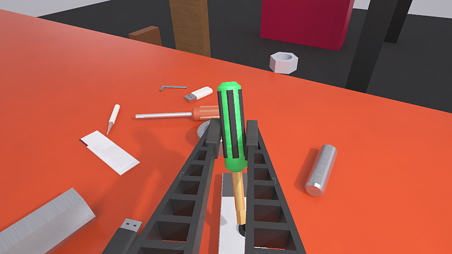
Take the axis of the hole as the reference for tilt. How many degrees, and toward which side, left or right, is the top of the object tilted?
7 degrees, left
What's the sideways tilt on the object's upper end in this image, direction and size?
Left, 7°
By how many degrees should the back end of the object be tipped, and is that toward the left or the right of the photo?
7°, toward the right.
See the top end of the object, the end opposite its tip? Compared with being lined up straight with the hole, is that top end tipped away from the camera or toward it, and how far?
Away from the camera, 30 degrees.
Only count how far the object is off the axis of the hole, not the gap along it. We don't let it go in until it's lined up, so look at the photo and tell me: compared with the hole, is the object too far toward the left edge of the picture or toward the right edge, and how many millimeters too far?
Toward the left edge, 3.7 mm
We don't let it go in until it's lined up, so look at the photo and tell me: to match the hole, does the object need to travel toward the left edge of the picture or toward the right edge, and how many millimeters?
Toward the right edge, 3.7 mm
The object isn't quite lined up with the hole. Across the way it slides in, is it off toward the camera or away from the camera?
toward
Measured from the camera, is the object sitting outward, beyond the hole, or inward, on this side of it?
Inward
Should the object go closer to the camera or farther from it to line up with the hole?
Farther
